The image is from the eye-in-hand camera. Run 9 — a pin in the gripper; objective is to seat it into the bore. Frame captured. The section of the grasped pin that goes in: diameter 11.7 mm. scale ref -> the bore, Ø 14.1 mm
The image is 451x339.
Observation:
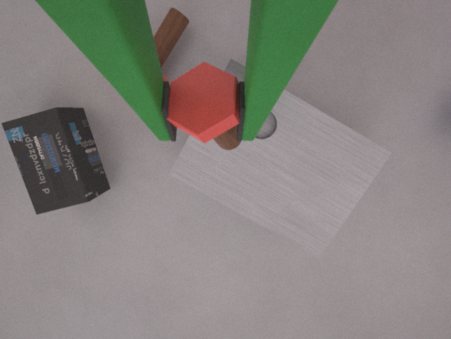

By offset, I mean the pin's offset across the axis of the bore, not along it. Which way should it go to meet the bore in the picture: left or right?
Right
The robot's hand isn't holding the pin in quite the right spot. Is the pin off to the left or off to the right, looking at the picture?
It's off to the left.
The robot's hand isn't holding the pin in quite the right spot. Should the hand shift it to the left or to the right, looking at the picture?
It should shift it to the right.
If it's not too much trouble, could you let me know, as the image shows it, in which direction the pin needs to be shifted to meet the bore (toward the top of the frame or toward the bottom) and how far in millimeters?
Toward the top of the frame, 5.0 mm
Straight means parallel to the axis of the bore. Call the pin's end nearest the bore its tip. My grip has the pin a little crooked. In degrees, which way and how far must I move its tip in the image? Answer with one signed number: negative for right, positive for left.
11°
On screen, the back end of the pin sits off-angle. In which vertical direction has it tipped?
Up
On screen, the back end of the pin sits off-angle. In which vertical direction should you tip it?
Down
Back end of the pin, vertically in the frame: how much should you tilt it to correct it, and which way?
23°, down
